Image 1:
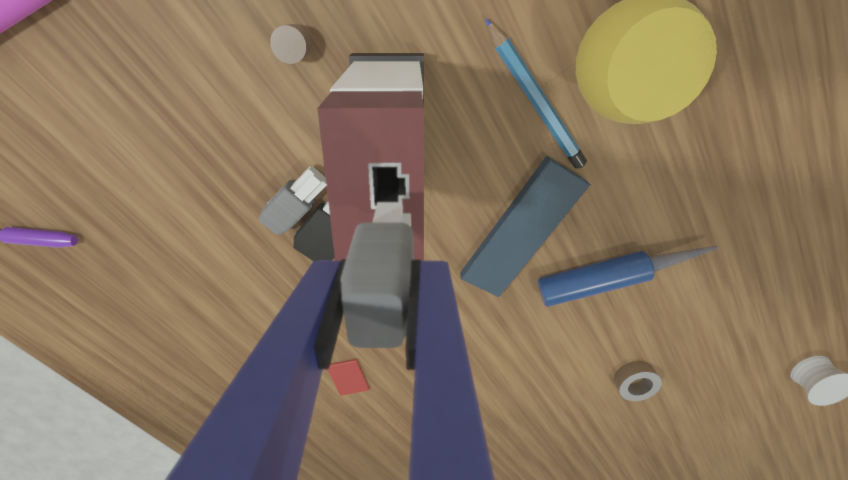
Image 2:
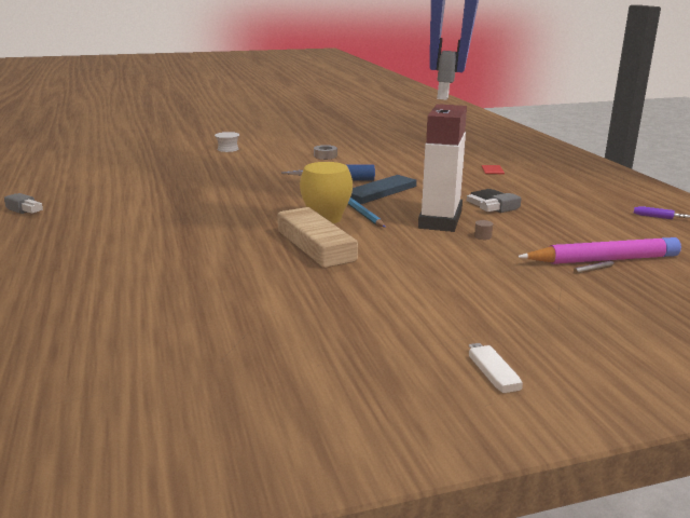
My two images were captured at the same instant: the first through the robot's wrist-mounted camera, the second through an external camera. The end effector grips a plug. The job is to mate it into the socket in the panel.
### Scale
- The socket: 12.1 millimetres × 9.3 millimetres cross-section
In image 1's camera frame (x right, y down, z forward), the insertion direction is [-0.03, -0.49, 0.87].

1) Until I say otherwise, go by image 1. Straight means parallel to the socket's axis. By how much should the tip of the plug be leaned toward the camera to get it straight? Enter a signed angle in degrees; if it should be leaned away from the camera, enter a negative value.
-3.0°
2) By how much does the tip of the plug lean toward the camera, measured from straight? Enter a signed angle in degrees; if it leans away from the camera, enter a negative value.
3.0°
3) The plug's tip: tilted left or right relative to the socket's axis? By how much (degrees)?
2.3° right
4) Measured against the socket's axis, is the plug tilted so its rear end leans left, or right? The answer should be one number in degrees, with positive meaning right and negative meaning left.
-2.3
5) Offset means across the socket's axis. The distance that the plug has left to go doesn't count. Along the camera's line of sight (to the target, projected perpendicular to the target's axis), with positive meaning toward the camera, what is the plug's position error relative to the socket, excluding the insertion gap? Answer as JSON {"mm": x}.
{"mm": -5.9}
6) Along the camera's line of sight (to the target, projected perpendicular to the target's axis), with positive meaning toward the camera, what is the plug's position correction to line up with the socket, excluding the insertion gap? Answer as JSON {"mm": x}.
{"mm": 5.9}
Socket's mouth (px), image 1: [385, 186]
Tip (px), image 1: [390, 221]
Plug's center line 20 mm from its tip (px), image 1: [383, 263]
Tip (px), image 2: [443, 98]
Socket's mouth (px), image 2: [443, 111]
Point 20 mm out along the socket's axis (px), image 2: [445, 88]
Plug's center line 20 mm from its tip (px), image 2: [446, 75]
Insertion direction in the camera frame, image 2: [-0.01, 0.92, 0.40]
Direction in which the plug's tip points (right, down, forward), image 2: [-0.07, 0.93, 0.37]
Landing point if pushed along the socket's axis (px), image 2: [442, 110]
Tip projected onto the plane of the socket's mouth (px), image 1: [392, 206]
